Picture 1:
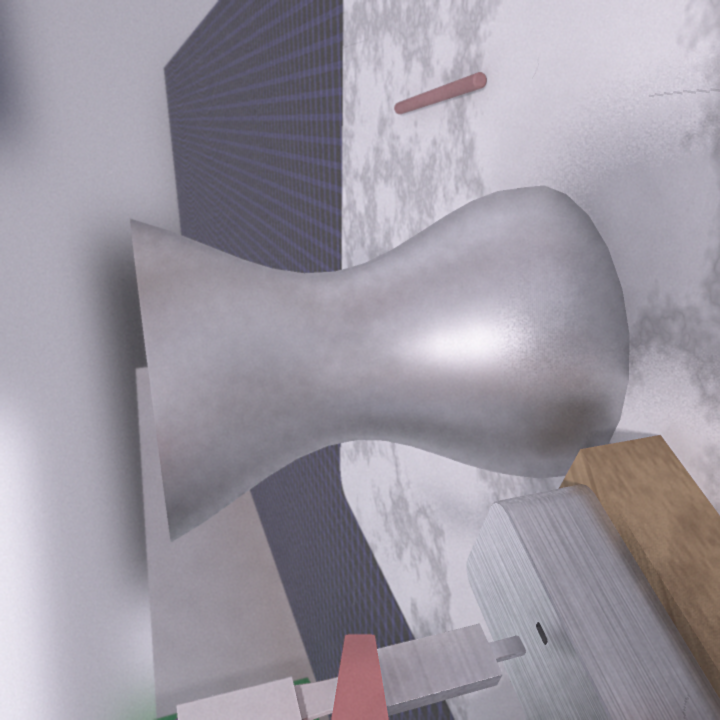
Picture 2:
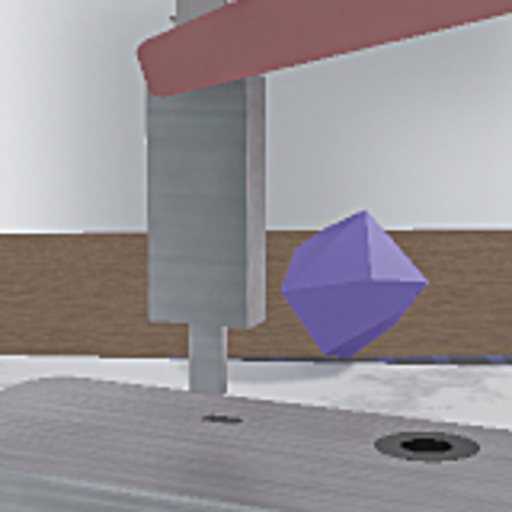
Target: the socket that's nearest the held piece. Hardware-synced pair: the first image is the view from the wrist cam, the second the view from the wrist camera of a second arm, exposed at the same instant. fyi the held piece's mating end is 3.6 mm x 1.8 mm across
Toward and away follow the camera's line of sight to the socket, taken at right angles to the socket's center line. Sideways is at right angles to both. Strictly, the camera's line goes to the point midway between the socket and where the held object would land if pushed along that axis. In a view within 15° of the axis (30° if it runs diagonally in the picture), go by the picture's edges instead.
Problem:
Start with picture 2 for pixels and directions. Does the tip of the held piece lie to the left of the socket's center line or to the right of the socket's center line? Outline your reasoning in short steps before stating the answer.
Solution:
Tip at (208, 392), socket at (222, 419)
Gap along the axis ≈ 3.5 mm
Pushed straight in, it lands at (208, 427)
Its miss has a component of 13.3 px to the left
Scale that way ≈ 10.35 px/mm
Offset = 13.3 / 10.35 = 1.3 mm
Answer: left
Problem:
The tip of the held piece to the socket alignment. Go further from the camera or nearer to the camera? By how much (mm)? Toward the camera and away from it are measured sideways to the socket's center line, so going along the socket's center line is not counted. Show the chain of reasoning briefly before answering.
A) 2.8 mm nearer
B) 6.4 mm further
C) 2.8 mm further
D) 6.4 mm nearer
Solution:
Picture 2: tip at (208, 392), socket at (222, 419)
Picture 1: tip at (521, 645), socket at (541, 633)
Let g be the gap along the axis, d the offset away from picture 2's camera, and s the offset to the right in picture 2
s ≈ -1.3 mm
In picture 2 it looks 2.6 mm out along the axis: 0.96 g + 0.27 d = 2.6
In picture 1 it looks 1.1 mm across the axis (down is positive): -0.71 d + 0.71 s = 1.1
Solving: g = 3.5 mm, d = -2.8 mm
Answer: C
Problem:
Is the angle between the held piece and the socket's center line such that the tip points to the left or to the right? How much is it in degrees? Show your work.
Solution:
Tip at (208, 392)
20 mm back along its center line: (206, 184)
If it were straight, that would be at (206, 184)
The difference has a component of 0.0 px to the right
At about 10.71 px/mm, that's 0.0 / 10.71 = 0.0 mm
Its tail end leans asin(0.0 / 20) = 0° that way
Answer: 0°
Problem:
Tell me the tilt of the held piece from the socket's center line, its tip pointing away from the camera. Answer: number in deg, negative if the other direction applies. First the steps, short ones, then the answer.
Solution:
If it were straight, the held piece would be seen about 75° from end-on
It's seen about 75° from end-on
Its tail end leans 75 - 75 = 0°
Answer: 0
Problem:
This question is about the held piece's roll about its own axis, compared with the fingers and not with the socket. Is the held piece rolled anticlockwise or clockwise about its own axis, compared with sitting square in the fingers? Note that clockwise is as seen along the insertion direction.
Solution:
clockwise
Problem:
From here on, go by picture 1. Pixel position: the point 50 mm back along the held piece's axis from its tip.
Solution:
(261, 714)
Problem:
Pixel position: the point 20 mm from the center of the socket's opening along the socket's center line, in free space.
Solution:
(445, 658)
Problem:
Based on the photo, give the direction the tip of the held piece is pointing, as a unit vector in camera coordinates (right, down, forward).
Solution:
[0.95, -0.12, 0.28]
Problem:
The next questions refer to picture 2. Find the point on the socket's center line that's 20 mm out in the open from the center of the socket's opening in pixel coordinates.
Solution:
(220, 216)
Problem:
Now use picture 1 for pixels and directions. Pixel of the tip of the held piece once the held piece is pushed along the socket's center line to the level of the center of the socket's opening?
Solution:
(537, 640)
